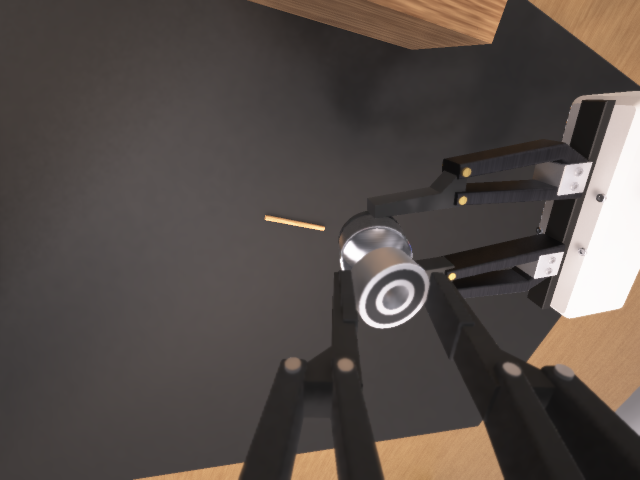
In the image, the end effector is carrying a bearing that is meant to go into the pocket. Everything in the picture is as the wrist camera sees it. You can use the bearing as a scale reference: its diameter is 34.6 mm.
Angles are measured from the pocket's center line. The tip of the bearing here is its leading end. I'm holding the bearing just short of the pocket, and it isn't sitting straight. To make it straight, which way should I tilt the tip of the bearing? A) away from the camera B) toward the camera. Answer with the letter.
A

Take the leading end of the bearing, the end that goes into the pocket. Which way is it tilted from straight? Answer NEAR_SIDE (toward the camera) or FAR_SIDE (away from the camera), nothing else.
NEAR_SIDE

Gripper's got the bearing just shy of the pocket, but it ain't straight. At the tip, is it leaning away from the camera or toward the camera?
Toward

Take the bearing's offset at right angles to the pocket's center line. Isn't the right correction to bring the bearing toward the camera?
Yes

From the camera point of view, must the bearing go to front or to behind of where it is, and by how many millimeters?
To front, 2.0 mm

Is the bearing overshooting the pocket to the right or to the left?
left

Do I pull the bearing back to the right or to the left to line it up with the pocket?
right

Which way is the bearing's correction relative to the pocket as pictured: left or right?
Right

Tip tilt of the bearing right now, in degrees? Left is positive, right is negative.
+17°

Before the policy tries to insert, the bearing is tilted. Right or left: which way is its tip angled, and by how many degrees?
Left, 17 degrees

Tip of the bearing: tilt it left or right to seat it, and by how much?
Right by 17°
